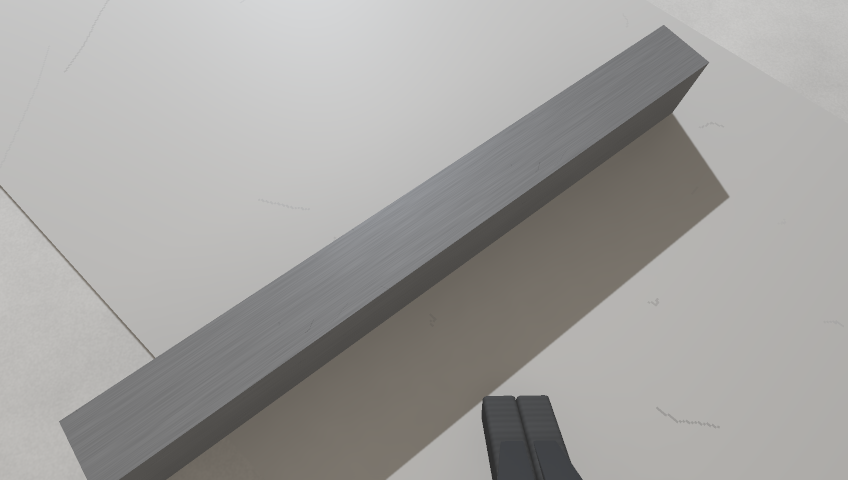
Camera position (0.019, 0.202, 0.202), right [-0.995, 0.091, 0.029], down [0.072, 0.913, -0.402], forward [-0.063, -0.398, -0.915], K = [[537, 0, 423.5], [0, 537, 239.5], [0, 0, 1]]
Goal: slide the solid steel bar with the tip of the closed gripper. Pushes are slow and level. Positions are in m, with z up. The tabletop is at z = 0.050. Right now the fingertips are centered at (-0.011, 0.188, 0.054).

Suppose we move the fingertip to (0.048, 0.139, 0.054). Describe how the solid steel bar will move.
It slides, and turns clockwise by about 20° (seen from above).
